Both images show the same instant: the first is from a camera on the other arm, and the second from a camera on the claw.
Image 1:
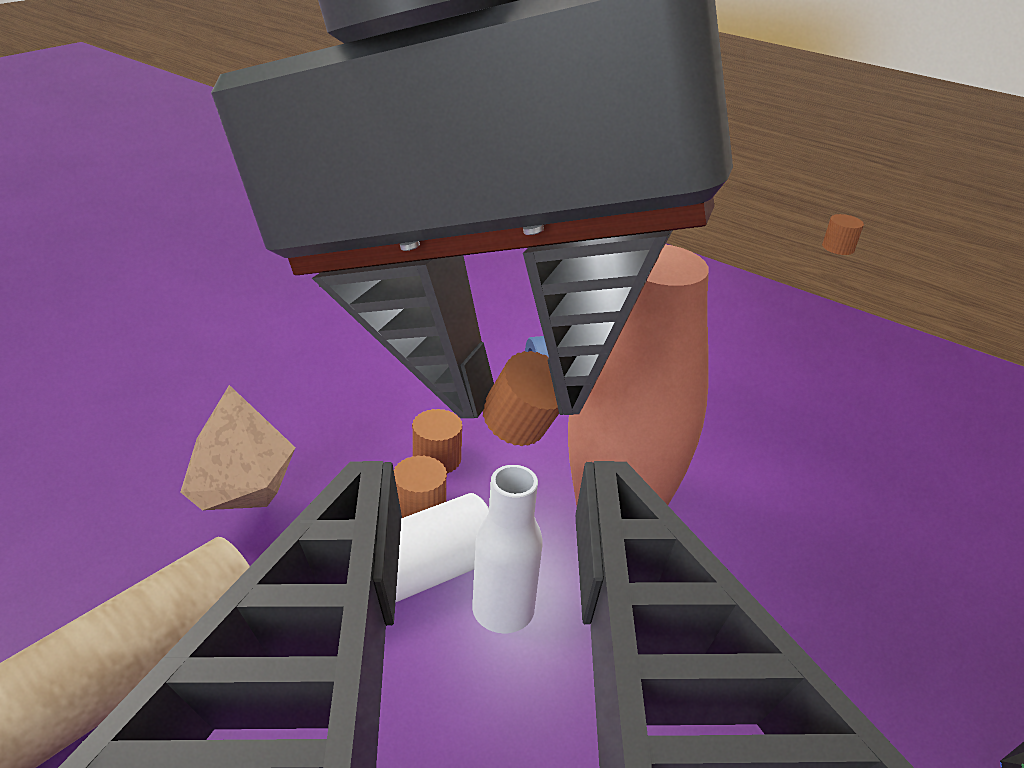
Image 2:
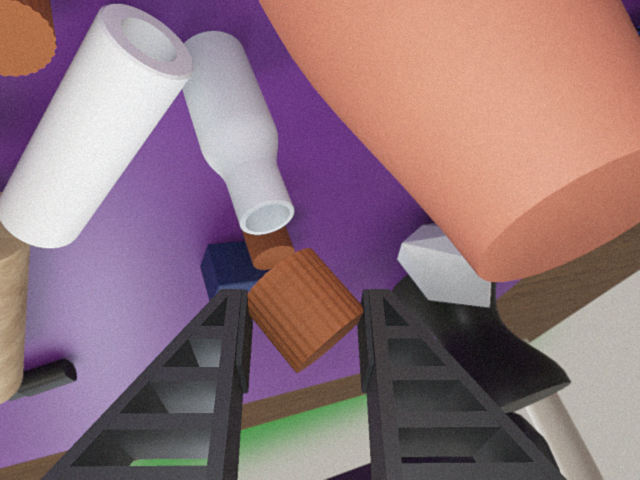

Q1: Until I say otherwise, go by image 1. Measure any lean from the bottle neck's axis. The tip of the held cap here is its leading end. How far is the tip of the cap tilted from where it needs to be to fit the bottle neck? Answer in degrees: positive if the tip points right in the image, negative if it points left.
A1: -19°

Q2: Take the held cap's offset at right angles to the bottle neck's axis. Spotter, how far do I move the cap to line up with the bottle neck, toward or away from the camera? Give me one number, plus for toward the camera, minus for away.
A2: +6.1 mm

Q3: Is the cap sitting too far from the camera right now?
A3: Yes

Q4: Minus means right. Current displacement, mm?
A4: 1.6 mm

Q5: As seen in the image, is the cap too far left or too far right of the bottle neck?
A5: Too far left

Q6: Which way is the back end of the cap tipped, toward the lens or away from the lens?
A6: Toward the lens

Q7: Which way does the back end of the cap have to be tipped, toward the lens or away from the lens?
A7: Away from the lens
